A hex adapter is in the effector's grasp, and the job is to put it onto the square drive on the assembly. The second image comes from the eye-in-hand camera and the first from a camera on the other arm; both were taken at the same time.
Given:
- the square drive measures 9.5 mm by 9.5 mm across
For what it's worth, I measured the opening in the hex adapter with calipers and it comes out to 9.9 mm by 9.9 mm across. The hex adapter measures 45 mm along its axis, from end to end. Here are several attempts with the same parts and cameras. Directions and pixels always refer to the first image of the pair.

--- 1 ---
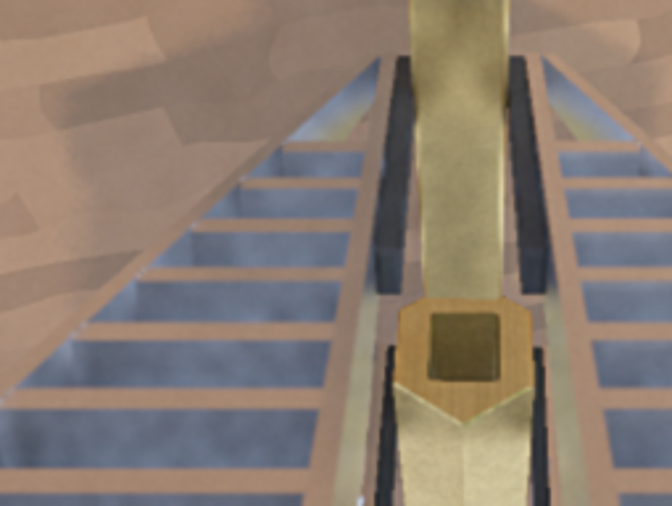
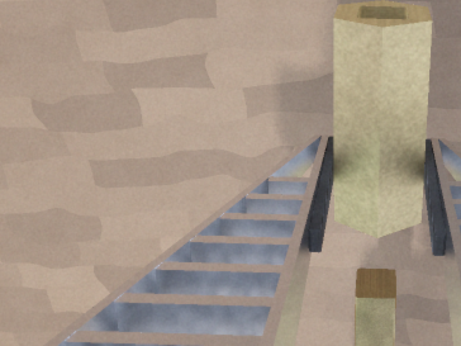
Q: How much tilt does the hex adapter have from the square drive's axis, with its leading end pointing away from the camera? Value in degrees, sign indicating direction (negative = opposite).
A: 0
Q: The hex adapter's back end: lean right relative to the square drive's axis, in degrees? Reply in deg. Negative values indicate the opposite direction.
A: 0
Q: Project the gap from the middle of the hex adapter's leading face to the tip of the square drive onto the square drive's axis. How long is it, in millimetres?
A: 20.6 mm

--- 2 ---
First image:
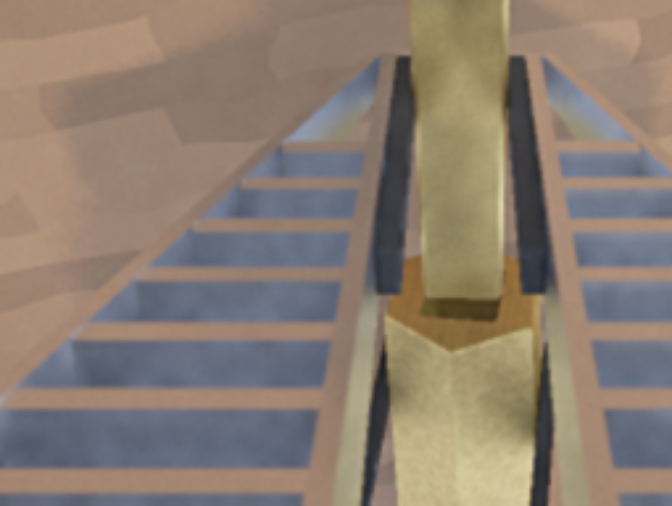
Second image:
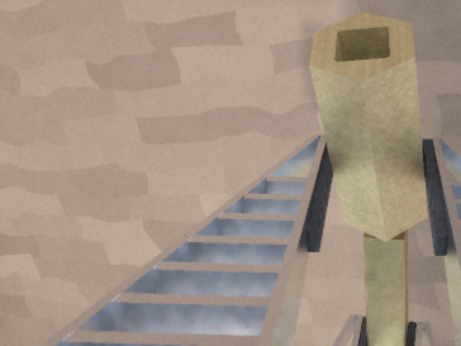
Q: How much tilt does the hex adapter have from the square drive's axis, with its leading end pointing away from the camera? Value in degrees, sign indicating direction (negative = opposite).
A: 19
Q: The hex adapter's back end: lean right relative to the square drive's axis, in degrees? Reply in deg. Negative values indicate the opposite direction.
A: 2
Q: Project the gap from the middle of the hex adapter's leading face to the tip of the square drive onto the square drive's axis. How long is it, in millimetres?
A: 6.6 mm

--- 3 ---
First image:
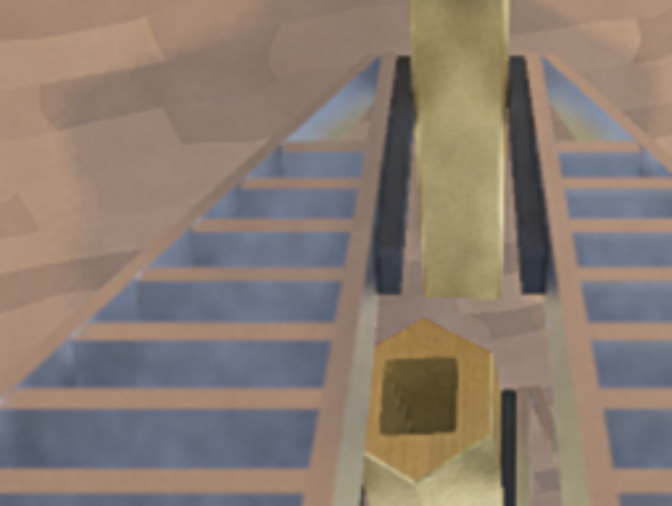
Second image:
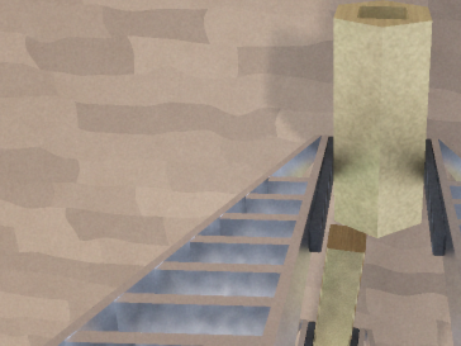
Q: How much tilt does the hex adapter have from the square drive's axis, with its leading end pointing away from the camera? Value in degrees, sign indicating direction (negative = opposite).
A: 1
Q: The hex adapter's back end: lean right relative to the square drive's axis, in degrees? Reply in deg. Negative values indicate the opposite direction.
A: 7
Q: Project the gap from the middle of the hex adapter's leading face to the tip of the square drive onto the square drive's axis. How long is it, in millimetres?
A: 15.9 mm

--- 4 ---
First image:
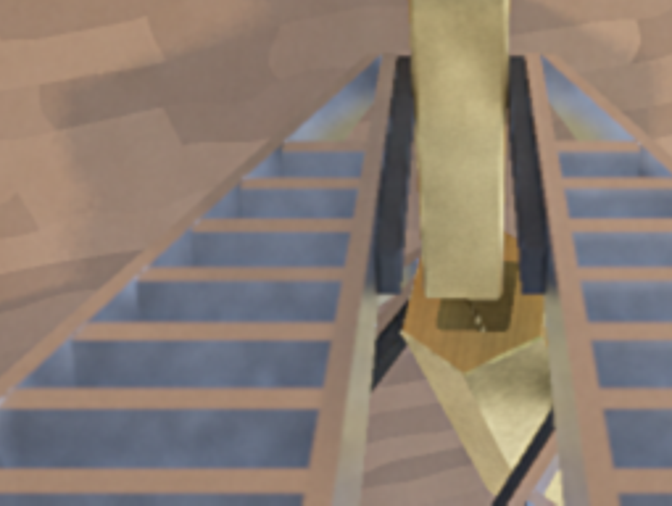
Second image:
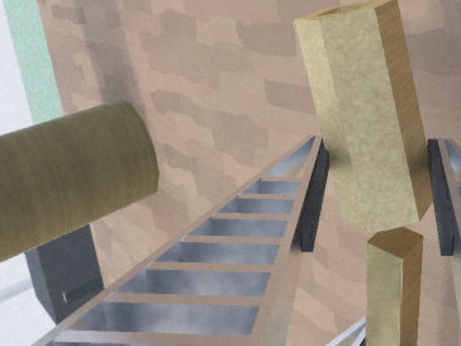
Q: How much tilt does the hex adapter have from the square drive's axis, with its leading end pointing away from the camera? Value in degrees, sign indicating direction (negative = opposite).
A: 2
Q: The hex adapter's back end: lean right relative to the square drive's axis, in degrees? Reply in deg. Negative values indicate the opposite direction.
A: 15
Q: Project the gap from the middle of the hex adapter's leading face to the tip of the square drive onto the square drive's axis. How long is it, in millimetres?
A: 7.4 mm

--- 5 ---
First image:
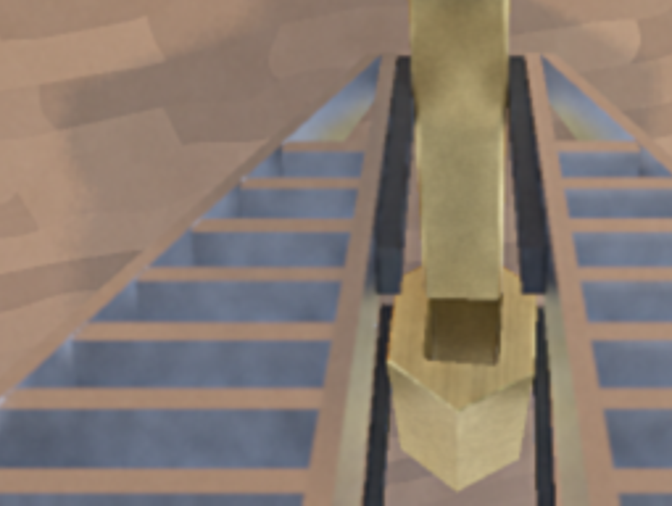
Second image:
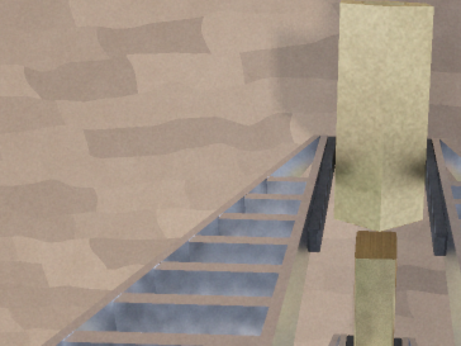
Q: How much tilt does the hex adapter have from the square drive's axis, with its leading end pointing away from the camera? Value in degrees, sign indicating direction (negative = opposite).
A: -11
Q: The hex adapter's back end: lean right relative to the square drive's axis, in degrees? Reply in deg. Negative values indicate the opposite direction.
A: -1
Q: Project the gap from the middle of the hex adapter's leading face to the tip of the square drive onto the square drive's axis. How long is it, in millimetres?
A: 11.0 mm
